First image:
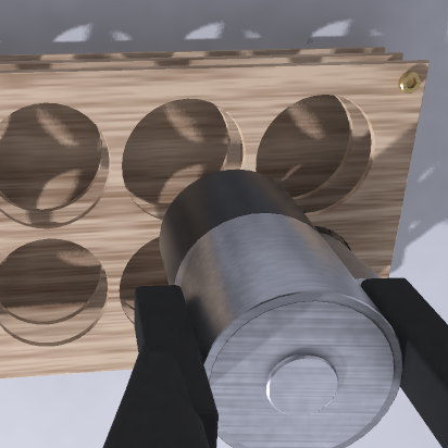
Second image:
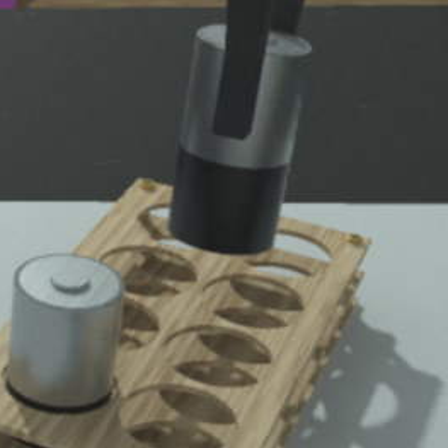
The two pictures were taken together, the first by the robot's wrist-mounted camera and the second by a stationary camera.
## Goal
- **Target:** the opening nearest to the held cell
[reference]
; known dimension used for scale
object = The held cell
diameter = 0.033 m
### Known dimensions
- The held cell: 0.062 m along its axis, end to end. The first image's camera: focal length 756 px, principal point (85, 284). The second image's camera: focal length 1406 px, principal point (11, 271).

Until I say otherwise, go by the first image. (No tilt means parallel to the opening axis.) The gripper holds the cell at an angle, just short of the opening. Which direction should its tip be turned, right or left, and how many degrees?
Left, 7 degrees

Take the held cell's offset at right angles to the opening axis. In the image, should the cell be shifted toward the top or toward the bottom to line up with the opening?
Toward the top

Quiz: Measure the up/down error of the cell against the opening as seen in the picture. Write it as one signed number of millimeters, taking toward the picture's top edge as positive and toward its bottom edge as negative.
-5 mm
